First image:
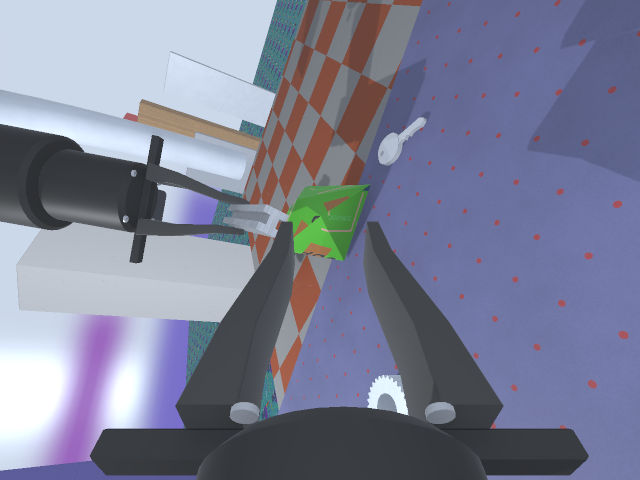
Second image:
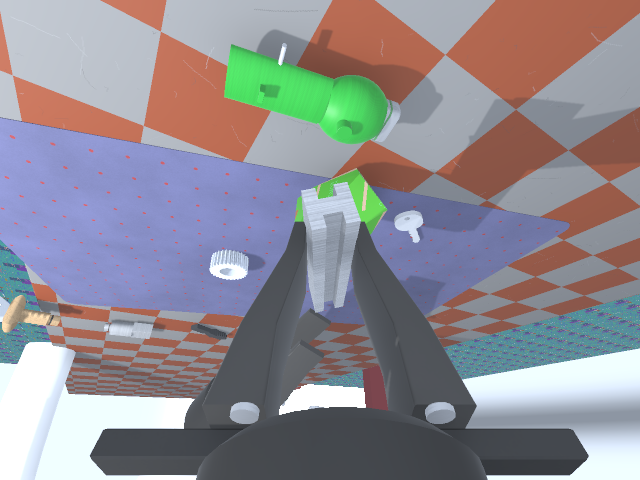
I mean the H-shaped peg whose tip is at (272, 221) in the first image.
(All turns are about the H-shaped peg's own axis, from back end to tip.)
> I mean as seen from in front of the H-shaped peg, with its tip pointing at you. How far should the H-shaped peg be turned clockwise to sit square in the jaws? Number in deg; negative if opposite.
-13.6
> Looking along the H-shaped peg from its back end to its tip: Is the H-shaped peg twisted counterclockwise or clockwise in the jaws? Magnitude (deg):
counterclockwise, 13.6°
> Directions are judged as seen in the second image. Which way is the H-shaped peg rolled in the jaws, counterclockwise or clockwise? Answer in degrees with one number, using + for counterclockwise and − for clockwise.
+13.6
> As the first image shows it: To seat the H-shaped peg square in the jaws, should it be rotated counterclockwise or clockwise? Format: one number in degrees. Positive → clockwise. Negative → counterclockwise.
-13.6
